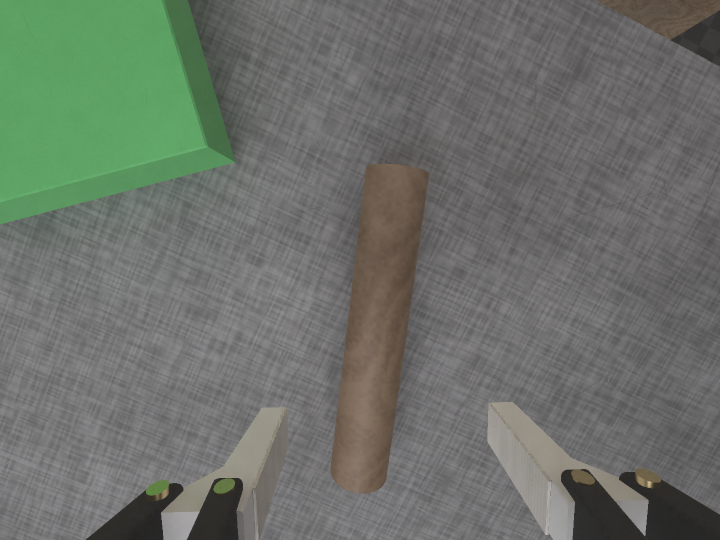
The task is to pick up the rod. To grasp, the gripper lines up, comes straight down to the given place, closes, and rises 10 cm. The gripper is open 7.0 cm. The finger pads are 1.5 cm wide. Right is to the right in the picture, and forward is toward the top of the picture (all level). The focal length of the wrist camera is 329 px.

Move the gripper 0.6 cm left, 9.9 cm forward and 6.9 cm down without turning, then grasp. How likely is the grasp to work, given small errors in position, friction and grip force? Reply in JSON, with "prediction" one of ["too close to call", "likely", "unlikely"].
{"prediction": "too close to call"}
